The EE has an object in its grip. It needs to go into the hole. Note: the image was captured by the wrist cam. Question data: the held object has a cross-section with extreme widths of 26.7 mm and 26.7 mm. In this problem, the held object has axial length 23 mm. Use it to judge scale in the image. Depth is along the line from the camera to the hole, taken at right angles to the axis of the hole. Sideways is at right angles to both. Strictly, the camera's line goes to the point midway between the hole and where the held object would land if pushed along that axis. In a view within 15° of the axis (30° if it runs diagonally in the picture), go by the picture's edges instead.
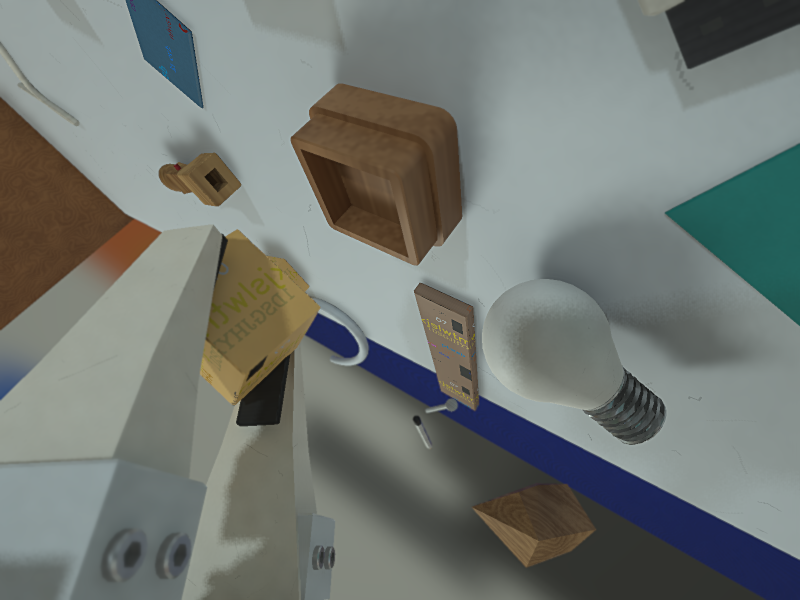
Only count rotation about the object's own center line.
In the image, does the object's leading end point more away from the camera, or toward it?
away
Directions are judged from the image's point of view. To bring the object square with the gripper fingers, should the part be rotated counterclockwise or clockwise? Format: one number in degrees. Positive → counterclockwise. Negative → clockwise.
30
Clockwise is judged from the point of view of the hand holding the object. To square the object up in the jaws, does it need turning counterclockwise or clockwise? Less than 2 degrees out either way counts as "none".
counterclockwise
